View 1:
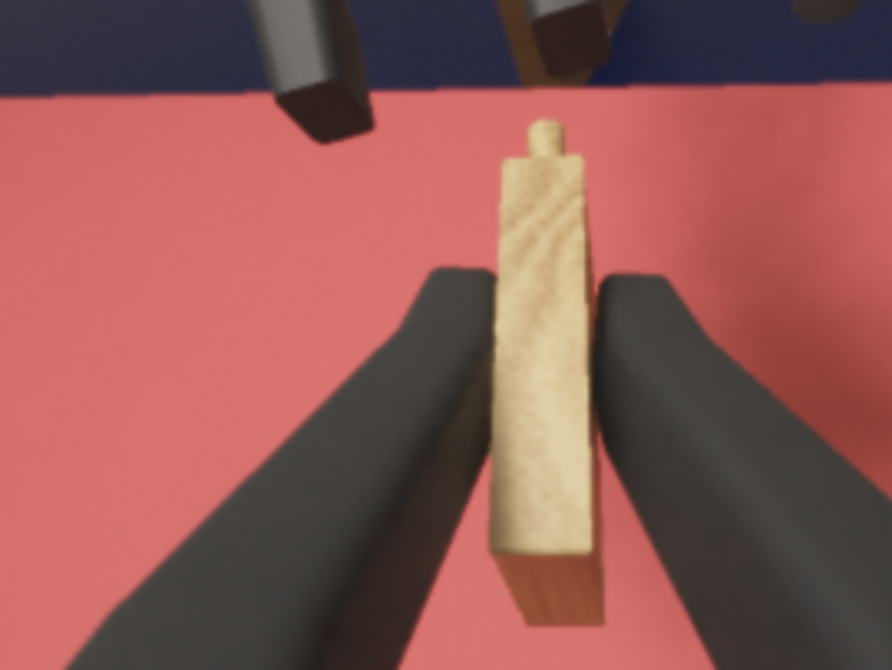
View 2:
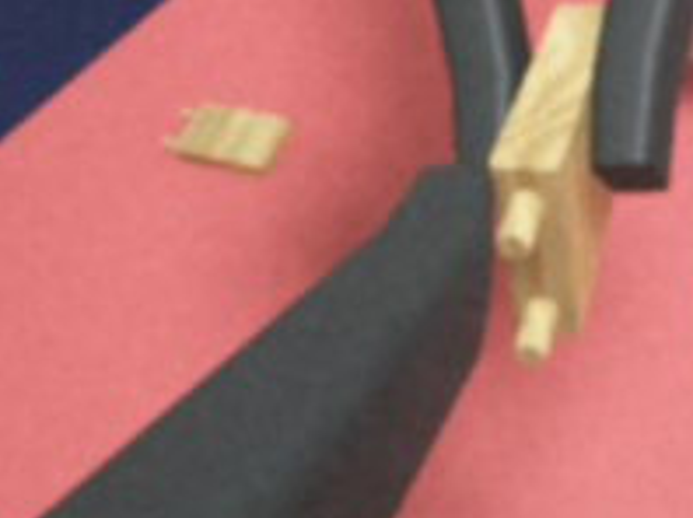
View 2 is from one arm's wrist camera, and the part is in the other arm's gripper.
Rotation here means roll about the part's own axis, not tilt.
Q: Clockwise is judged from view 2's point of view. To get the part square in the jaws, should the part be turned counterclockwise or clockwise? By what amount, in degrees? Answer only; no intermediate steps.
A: 8° counterclockwise
